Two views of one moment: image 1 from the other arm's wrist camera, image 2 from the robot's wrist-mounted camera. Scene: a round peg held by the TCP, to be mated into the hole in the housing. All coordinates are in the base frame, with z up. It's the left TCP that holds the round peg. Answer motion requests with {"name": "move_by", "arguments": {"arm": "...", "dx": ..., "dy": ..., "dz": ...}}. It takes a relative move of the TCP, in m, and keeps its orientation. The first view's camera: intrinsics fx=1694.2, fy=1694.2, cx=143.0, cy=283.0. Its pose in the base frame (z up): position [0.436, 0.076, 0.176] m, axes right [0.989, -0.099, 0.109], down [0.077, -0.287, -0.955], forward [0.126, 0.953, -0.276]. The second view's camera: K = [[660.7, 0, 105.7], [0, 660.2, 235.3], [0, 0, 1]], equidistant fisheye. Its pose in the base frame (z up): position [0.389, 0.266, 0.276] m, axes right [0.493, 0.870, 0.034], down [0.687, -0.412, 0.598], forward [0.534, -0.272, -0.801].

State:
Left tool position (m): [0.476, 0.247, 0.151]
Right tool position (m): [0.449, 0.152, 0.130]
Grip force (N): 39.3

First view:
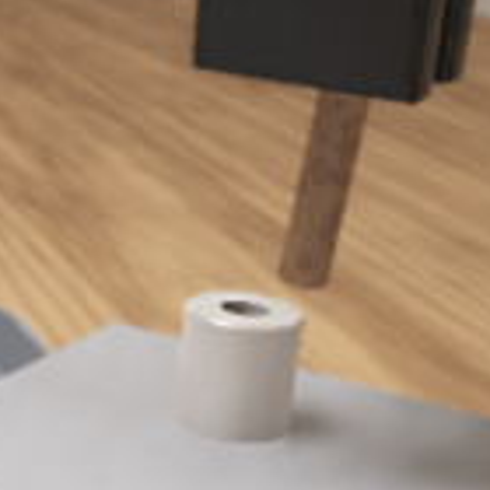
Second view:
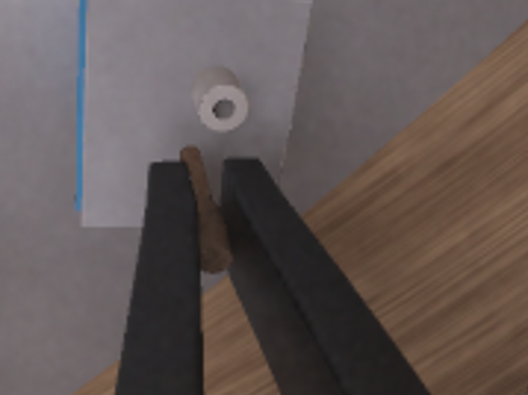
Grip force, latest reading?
39.3 N
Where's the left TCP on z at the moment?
0.151 m
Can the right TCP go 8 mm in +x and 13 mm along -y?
{"name": "move_by", "arguments": {"arm": "right", "dx": 0.008, "dy": -0.013, "dz": 0.000}}
